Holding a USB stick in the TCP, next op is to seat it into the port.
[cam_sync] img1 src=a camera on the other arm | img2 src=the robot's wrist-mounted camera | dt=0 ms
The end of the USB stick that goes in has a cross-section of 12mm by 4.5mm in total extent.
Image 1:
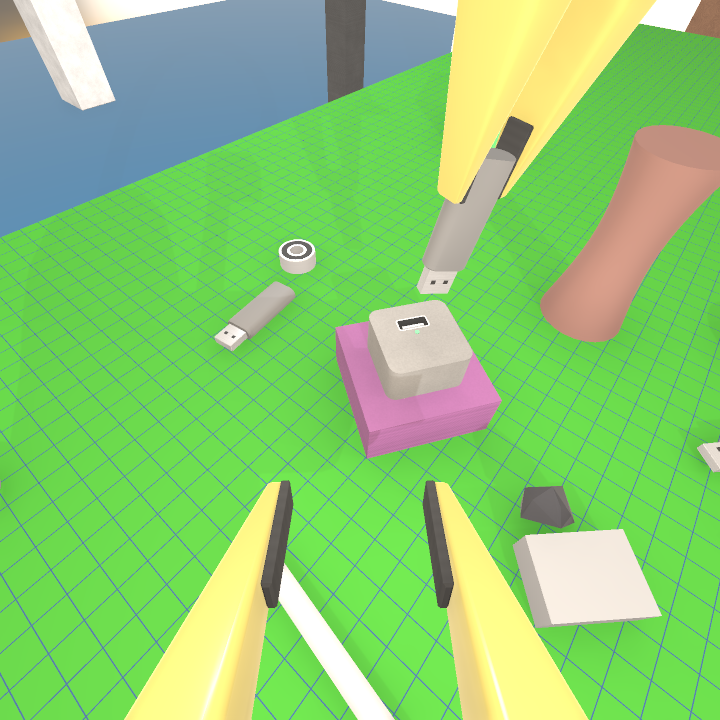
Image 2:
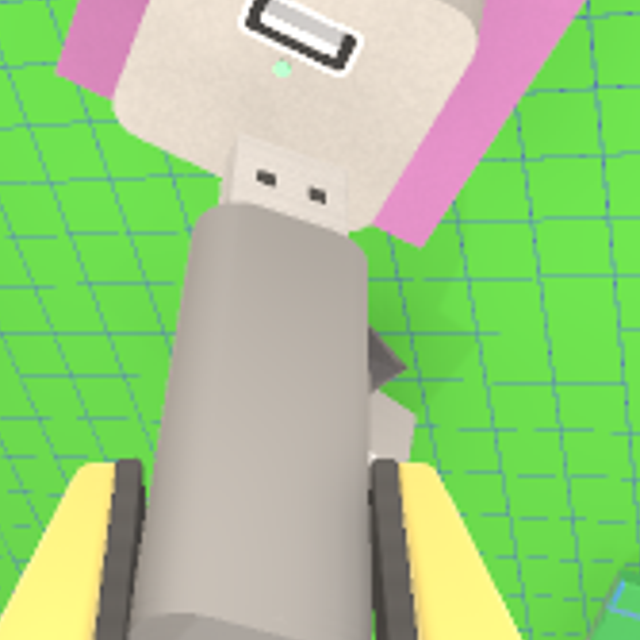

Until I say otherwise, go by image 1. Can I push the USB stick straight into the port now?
Not yet. Swing the USB stick's back end 9 degrees left and 6 degrees to the near side, pivoting on its leading end. Move the USB stick 5 mm left. Then slide it straight in.
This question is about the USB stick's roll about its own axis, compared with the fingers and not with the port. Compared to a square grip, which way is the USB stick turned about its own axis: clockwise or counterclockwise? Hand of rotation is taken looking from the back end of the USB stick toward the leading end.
Clockwise
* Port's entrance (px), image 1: (412, 323)
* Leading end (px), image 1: (432, 290)
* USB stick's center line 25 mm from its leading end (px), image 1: (456, 233)
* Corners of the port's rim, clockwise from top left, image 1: (396, 321), (424, 316), (428, 324), (400, 330)
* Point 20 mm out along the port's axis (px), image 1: (419, 287)
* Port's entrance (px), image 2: (300, 32)
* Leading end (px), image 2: (286, 165)
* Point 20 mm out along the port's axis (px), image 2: (257, 128)
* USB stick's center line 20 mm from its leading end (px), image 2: (275, 311)
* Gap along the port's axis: 20 mm
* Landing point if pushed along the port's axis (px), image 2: (324, 65)
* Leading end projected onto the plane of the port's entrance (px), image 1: (424, 325)
